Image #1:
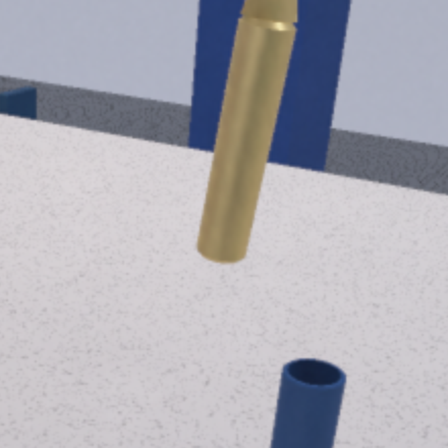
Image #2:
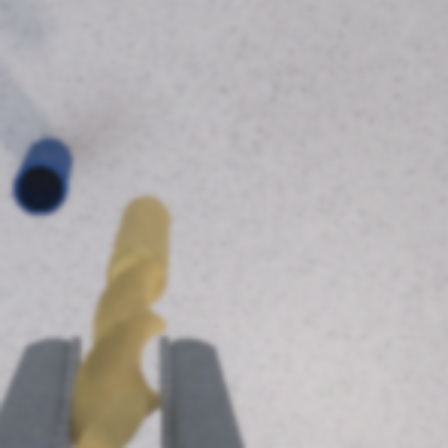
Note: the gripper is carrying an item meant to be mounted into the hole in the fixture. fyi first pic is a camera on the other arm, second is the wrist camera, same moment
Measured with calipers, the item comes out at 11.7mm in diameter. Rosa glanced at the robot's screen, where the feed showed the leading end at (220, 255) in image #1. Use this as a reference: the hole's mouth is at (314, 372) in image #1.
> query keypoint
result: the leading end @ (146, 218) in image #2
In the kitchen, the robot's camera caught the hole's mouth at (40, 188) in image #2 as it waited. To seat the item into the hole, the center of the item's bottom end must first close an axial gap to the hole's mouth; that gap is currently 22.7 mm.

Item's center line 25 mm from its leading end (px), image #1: (241, 148)
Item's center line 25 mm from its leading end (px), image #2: (142, 244)
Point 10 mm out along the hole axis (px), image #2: (38, 195)
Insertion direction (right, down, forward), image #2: [-0.07, -0.05, 1.00]
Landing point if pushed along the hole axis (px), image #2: (141, 201)
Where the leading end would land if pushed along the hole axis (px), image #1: (211, 343)
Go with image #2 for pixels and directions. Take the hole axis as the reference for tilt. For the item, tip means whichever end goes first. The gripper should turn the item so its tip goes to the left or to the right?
So the tip goes to the left.
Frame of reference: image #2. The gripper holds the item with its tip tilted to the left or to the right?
The tip is tilted to the right.
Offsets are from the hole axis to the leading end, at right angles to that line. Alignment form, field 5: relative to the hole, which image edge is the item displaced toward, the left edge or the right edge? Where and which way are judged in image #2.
Right edge
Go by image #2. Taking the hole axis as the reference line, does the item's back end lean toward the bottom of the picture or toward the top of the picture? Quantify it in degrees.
0.9° down
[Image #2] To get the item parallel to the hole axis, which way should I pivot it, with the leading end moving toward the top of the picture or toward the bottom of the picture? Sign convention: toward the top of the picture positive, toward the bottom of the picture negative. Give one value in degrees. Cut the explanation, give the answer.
-0.9
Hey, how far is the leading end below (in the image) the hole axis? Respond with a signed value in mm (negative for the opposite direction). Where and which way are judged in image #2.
+3.6
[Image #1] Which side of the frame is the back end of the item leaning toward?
Right
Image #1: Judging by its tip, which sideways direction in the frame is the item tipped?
Left
